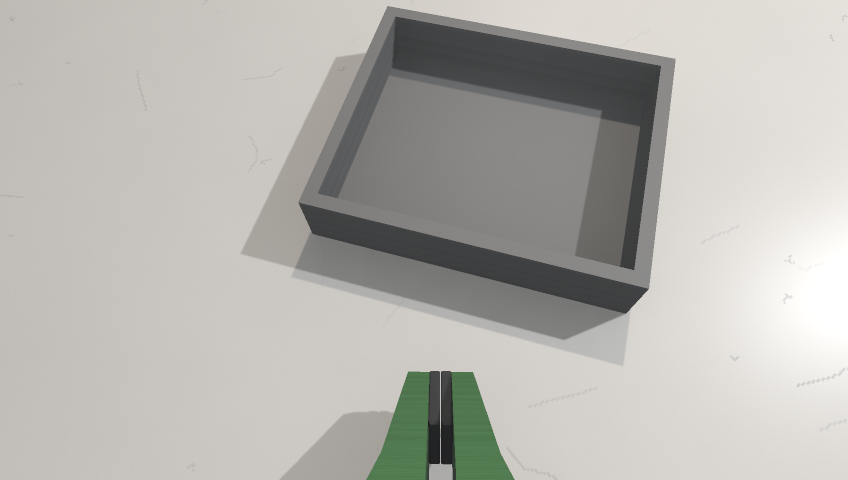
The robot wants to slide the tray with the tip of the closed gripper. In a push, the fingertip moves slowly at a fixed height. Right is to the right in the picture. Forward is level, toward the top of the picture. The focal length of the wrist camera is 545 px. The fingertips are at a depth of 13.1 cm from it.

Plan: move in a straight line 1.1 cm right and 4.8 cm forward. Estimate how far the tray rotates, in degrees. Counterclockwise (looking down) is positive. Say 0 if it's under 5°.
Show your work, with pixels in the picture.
The push goes from (440, 390) to (476, 215).
In the picture, it goes mostly up.
The center of mass is at (494, 152). Projected to the push's height, it's at (496, 142).
The push's line passes through the center of mass.
Pushing up, through the center of mass, slides it with almost no turn.
Answer: 0
